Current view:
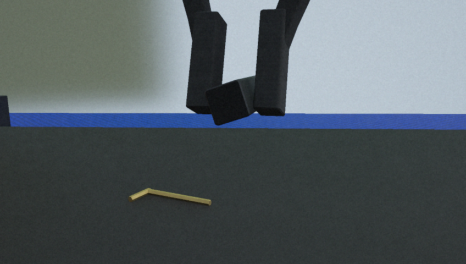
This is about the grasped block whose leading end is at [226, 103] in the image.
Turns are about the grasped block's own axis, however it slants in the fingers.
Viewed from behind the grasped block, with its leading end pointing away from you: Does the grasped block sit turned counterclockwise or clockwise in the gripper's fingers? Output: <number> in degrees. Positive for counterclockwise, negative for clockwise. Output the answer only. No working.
-18.3
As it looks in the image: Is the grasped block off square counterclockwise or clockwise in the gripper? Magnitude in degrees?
counterclockwise, 18.3°
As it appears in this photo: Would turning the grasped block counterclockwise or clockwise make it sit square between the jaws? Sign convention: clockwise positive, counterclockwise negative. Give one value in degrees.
18.3
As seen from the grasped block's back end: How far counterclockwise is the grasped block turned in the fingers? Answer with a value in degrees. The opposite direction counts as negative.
-18.3
